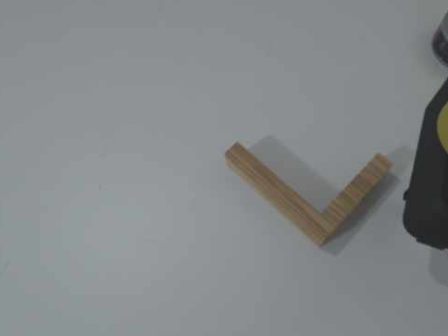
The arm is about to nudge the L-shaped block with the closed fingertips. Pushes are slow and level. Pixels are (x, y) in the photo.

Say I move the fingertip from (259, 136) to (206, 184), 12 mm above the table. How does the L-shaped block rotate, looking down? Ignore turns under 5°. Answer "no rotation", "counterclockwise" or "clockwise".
counterclockwise
